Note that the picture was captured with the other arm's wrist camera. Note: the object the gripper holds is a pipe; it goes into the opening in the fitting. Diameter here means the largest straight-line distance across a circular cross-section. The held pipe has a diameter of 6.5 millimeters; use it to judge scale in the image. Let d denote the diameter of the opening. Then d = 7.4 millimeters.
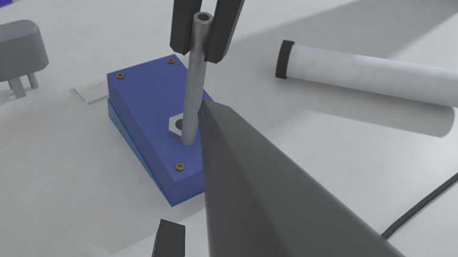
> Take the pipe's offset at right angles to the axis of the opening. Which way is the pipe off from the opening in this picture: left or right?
right

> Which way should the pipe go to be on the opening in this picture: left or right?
left

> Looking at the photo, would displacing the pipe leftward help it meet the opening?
Yes

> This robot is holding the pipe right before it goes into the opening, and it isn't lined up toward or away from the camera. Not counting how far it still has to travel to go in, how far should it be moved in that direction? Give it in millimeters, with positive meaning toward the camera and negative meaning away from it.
-13.0 mm
